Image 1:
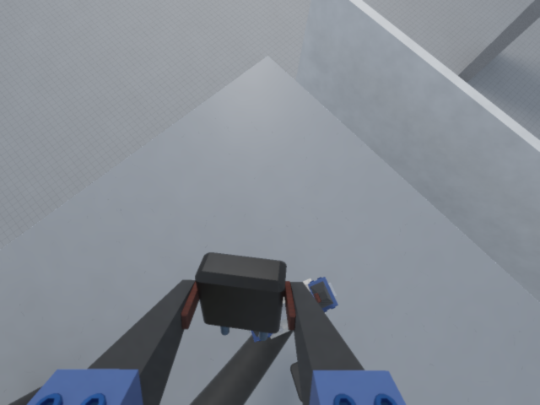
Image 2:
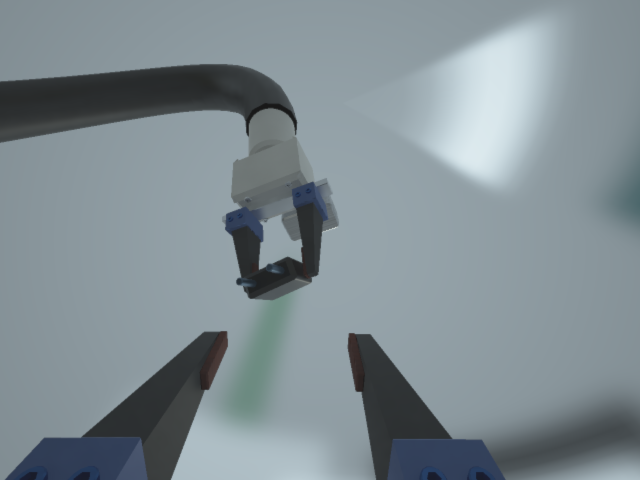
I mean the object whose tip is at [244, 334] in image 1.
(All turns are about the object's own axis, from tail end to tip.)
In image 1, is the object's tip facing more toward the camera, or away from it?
Away
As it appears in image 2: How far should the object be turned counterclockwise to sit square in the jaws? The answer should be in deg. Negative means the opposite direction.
-7.4
